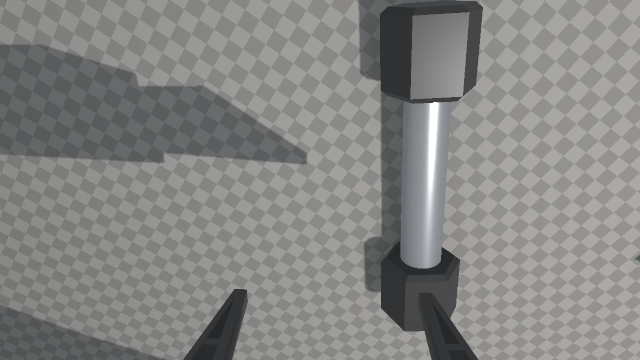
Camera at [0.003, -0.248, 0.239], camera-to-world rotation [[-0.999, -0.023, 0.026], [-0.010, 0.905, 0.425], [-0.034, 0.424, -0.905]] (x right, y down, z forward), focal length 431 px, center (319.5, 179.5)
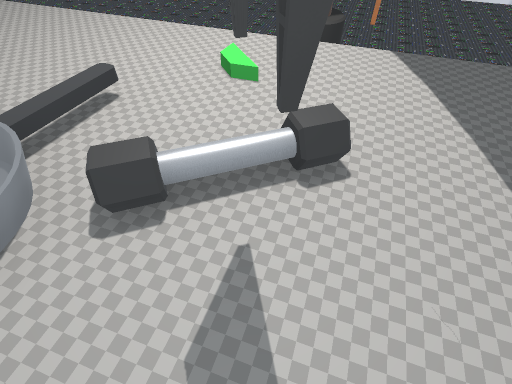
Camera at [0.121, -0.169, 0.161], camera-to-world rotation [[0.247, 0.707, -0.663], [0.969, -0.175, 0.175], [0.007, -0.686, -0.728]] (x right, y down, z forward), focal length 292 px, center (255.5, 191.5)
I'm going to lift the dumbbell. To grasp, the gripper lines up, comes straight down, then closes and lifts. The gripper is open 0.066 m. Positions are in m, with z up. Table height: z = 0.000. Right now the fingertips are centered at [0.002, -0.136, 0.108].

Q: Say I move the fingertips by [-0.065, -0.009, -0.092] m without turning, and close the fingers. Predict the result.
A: It's held firmly, and lifts cleanly.

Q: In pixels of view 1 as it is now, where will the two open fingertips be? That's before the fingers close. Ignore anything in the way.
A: [390, 178] and [508, 179]

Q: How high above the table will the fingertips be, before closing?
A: 0.016 m
